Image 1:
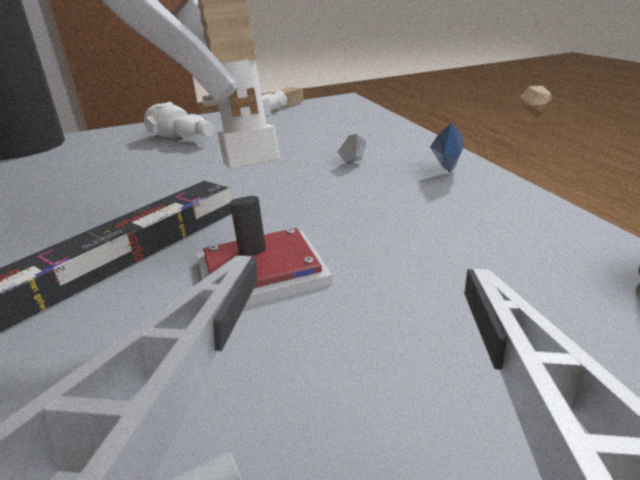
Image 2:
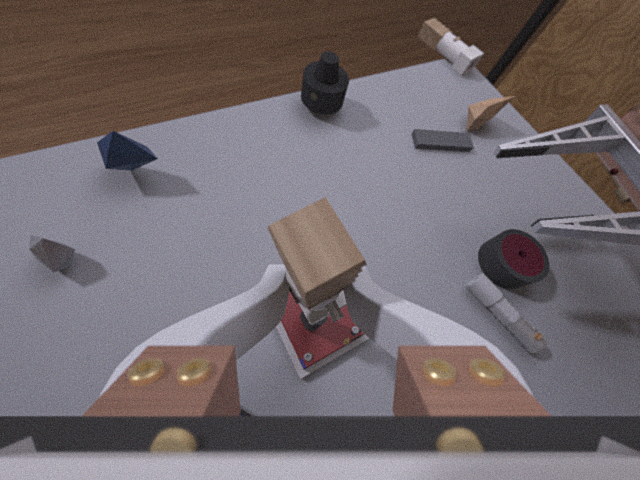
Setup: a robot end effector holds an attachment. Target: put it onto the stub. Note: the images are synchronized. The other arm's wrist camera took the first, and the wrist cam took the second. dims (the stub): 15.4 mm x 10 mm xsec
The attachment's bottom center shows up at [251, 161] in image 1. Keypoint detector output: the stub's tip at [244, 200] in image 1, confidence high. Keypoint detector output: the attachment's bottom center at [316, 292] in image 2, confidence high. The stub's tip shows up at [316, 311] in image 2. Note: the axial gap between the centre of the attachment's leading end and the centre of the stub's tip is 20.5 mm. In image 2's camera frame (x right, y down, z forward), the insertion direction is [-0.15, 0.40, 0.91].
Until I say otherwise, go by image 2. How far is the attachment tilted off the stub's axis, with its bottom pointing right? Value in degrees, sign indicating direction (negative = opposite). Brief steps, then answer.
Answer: Bottom at [316, 292]
50 mm back along its center line: [316, 269]
If it were straight, that would be at [338, 257]
The difference has a component of 21.7 px left
At about 2.91 px/mm, that's 21.7 / 2.91 = 7.5 mm
Its rear end leans asin(7.5 / 50) = 9° that way, so its bottom points right
Answer: +9
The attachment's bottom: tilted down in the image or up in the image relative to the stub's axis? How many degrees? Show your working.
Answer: Bottom at [316, 292]
50 mm back along its center line: [316, 269]
If it were straight, that would be at [338, 257]
The difference has a component of 12.9 px down in the image
At about 2.78 px/mm, that's 12.9 / 2.78 = 4.6 mm
Its rear end leans asin(4.6 / 50) = 5° that way, so its bottom points up in the image
Answer: Up, 5°
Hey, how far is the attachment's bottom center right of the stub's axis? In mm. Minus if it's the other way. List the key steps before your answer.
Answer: Bottom at [316, 292], stub at [316, 311]
Gap along the axis ≈ 20.5 mm
Pushed straight on, it lands at [310, 301]
Its miss has a component of 5.5 px left
Scale that way ≈ 1.74 px/mm
Offset = 5.5 / 1.74 = 3.2 mm
Answer: -3.2
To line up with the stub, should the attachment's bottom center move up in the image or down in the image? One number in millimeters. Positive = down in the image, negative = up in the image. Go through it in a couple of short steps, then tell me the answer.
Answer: Bottom at [316, 292], stub at [316, 311]
Gap along the axis ≈ 20.5 mm
Pushed straight on, it lands at [310, 301]
Its miss has a component of 10.2 px up in the image
Scale that way ≈ 1.77 px/mm
Offset = 10.2 / 1.77 = 5.8 mm
Answer: +5.8
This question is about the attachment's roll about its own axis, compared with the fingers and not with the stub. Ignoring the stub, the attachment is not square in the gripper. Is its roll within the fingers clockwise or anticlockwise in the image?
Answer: Anticlockwise
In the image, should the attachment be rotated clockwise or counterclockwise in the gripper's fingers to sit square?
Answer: clockwise
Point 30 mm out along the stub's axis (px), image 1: [235, 145]
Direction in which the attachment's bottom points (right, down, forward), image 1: [0.13, 0.94, 0.31]
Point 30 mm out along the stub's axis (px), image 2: [326, 299]
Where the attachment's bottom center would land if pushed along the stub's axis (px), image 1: [256, 198]
